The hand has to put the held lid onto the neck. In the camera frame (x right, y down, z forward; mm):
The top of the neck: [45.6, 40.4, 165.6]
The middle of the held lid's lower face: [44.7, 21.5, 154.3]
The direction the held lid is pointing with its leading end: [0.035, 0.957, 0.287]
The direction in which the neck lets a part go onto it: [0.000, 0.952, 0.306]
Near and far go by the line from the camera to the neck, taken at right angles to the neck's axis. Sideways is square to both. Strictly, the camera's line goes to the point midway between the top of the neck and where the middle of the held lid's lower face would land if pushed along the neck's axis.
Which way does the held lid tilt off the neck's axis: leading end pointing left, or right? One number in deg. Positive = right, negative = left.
2

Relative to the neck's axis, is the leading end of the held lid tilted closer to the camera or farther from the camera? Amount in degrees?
0 degrees

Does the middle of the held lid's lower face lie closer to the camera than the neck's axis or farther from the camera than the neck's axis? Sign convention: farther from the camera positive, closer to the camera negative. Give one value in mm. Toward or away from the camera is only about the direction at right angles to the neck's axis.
-4.9

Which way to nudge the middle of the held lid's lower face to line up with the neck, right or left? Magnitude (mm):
left, 0.6 mm
